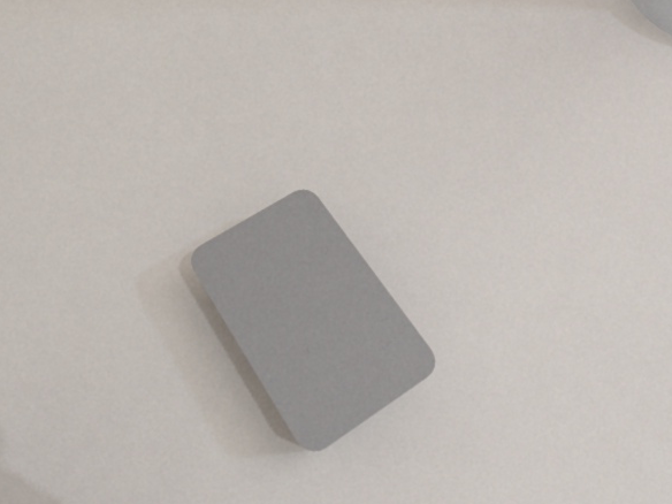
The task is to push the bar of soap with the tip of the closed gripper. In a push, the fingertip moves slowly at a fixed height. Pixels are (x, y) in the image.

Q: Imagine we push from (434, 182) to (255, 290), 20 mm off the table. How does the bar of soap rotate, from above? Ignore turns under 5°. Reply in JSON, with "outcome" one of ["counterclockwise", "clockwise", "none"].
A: {"outcome": "counterclockwise"}
